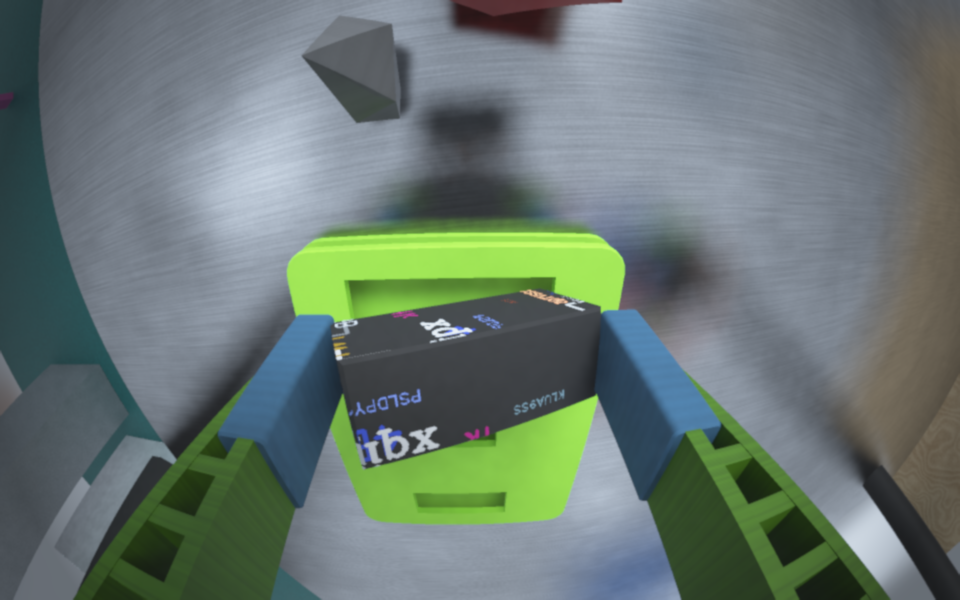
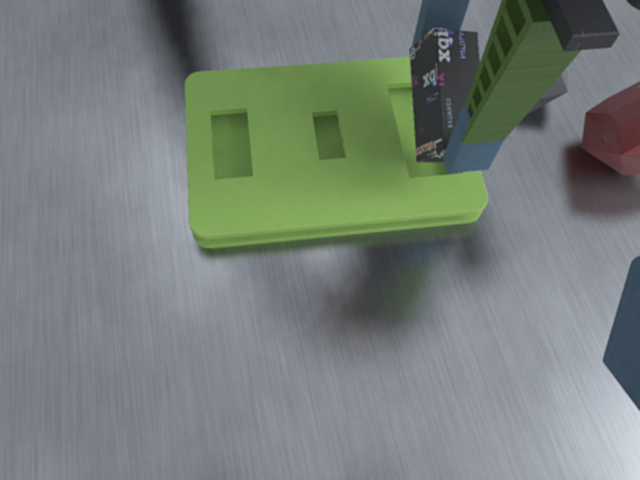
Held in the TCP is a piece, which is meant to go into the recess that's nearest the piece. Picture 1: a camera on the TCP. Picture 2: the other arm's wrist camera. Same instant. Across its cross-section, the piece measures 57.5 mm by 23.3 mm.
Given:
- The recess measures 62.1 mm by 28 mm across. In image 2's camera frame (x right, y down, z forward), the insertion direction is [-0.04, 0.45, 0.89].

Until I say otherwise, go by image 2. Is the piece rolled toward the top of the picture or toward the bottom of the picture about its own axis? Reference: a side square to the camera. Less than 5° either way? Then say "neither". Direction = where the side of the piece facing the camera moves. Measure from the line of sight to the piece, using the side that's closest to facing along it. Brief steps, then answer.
Across its leading end, its midline runs from (429,52) to (436,161)
Square to the camera, that would run from (406,57) to (458,154)
So it's rolled about 28° toward the top of the picture
Answer: Up

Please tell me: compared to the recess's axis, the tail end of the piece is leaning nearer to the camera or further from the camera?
Nearer

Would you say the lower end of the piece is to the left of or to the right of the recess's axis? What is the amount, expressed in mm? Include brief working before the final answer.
Leading end at (432,106), recess at (423,126)
Gap along the axis ≈ 16.0 mm
Pushed straight in, it lands at (426,126)
Its miss has a component of 2.4 px to the right
Scale that way ≈ 1.89 px/mm
Offset = 2.4 / 1.89 = 1.3 mm
Answer: Right, 1.3 mm

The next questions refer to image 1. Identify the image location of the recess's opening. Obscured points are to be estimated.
(450,320)

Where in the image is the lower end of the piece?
(447,346)

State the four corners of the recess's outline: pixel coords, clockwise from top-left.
(343,280), (556,277), (547,356), (358,358)

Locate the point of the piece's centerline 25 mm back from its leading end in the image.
(491,383)

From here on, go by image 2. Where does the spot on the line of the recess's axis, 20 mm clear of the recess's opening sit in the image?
(431,101)

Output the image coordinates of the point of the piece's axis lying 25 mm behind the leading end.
(459,91)

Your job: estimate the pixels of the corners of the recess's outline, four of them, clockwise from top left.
(387,84), (436,80), (463,173), (409,178)

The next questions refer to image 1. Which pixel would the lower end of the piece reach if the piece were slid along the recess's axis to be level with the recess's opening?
(449,316)

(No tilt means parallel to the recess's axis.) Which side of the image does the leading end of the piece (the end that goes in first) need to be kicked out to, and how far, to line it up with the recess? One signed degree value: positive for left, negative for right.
-22°

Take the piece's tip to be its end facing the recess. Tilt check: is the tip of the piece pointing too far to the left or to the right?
left

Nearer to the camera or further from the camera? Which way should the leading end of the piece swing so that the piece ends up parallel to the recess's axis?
Nearer

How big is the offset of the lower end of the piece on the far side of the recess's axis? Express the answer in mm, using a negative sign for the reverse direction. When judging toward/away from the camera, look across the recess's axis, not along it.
-1.4
